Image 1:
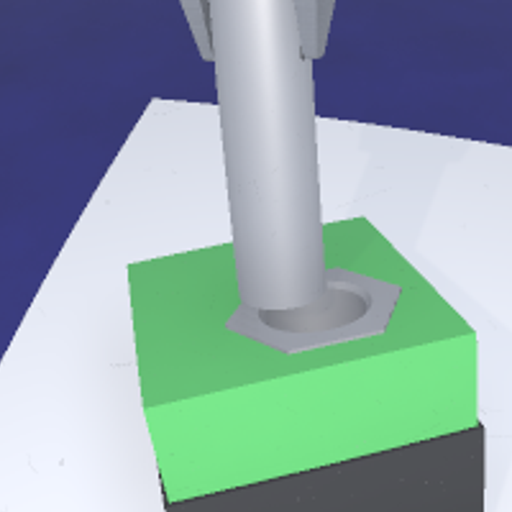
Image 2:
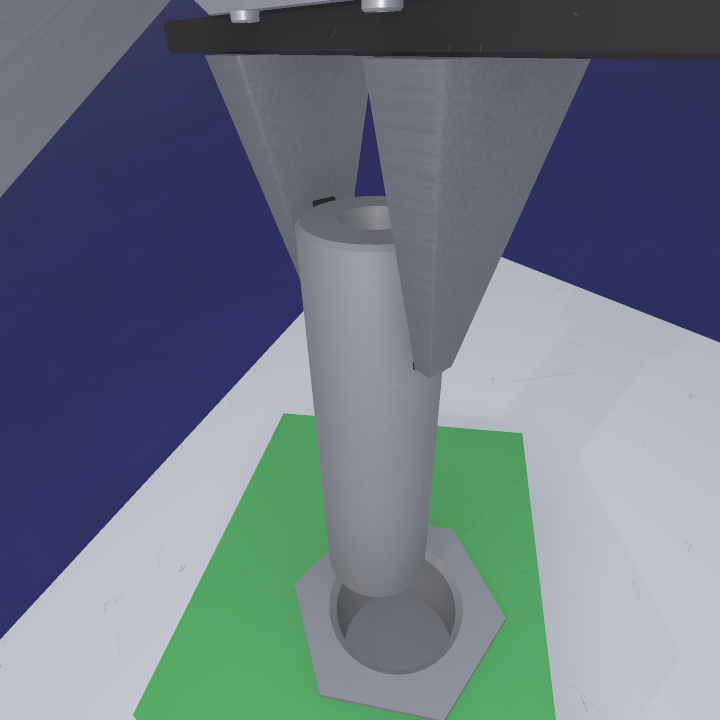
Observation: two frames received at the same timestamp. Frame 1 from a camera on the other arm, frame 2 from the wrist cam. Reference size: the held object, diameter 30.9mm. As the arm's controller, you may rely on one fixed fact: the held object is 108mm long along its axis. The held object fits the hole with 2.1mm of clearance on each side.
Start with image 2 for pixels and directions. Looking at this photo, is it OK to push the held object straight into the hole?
No. Tilt the held object's rear end 2.5° to the left, pivoting on its tip. Move the held object 4.5 mm to the right and 16.4 mm nearer to the camera. Then guide it straight in.

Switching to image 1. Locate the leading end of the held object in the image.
(282, 290)

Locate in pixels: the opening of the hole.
(314, 305)

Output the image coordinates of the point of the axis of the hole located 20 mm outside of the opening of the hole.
(308, 250)

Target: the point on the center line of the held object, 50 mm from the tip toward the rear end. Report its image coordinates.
(270, 153)

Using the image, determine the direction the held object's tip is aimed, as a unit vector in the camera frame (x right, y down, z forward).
[0.04, 0.87, 0.50]

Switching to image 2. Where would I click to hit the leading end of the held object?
(377, 550)

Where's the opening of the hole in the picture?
(395, 600)

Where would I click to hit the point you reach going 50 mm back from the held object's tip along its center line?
(376, 436)

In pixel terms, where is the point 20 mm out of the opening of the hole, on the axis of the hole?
(393, 560)

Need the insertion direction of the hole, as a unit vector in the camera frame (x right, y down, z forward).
[0.07, 0.83, 0.56]

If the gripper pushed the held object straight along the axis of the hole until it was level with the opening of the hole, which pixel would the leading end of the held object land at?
(377, 551)

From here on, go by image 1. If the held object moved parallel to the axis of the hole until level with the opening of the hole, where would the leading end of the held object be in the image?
(282, 292)

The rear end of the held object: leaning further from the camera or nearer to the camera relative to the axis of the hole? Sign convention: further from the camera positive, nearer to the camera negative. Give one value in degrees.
0.5
